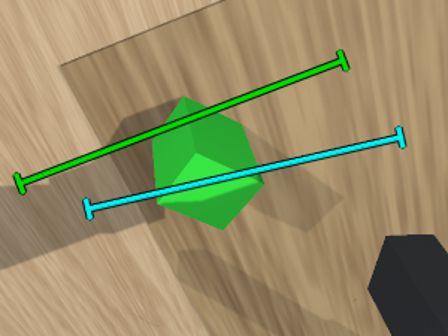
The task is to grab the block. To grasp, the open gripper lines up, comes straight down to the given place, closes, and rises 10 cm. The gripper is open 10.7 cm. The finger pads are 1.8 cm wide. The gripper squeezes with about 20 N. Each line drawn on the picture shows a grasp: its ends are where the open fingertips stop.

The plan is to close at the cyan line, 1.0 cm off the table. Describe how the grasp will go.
It slips out as the fingers close.
